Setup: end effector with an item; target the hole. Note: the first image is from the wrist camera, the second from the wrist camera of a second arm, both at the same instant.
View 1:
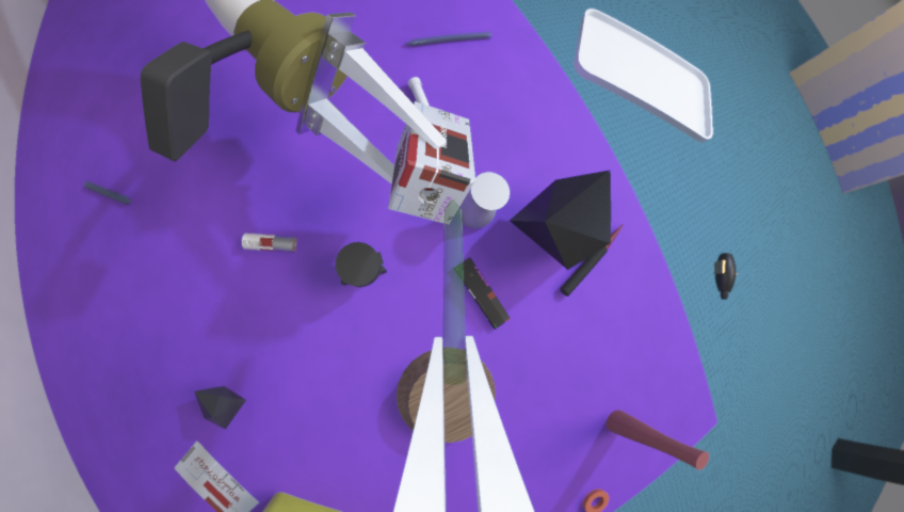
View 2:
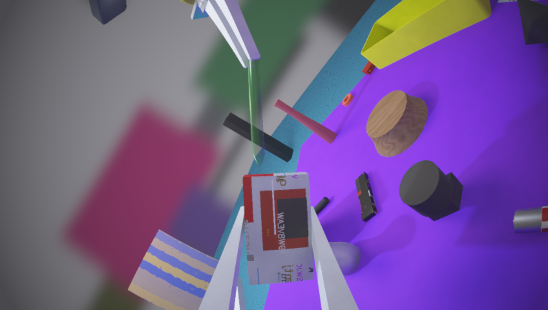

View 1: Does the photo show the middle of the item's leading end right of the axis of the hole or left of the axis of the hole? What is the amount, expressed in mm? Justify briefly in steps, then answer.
Tip at (452, 201), hole at (428, 195)
Gap along the axis ≈ 8.4 mm
Pushed straight in, it lands at (452, 190)
Its miss has a component of 23.7 px right
Scale that way ≈ 1.83 px/mm
Offset = 23.7 / 1.83 = 13.0 mm
So: Right, 13.0 mm

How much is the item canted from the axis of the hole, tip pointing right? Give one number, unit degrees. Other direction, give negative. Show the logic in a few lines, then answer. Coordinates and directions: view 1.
Tip at (452, 201)
50 mm back along its center line: (453, 277)
If it were straight, that would be at (455, 280)
The difference has a component of 1.8 px left
At about 2.28 px/mm, that's 1.8 / 2.28 = 0.8 mm
Its rear end leans asin(0.8 / 50) = 1° that way, so its tip points right
So: +1

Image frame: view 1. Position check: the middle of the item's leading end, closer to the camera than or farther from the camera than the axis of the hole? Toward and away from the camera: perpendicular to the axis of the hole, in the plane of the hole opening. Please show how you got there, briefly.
View 1: tip at (452, 201), hole at (428, 195)
View 2: tip at (259, 165), hole at (273, 176)
Let g be the gap along the axis, d the offset away from view 1's camera, and s the offset to the right in view 1
s ≈ 13.0 mm
In view 1 it looks 2.4 mm out along the axis: 0.68 g + 0.73 d - 0.03 s = 2.4
In view 2 it looks 7.5 mm out along the axis: 1.0 g - 0.04 d - 0.08 s = 7.5
Solving: g = 8.4 mm, d = -4.0 mm
So: Closer

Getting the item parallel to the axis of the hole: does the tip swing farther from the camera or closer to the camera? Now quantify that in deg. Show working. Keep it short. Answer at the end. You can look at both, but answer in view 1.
If it were straight, the item would be seen about 44° from end-on
It's seen about 42° from end-on
Its rear end leans 44 - 42 = 2° closer to the camera, so its tip points farther from the camera
So: Closer, 2°
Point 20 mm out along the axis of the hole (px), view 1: (427, 222)
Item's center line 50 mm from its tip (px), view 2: (255, 99)
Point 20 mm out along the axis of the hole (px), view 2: (271, 145)
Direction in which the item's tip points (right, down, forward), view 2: [0.08, 0.99, -0.15]
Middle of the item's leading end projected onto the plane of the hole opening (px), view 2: (260, 177)

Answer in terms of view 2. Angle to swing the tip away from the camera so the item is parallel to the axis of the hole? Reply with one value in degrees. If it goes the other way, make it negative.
-2

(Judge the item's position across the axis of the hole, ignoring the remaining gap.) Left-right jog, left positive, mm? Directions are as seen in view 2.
-8.8 mm
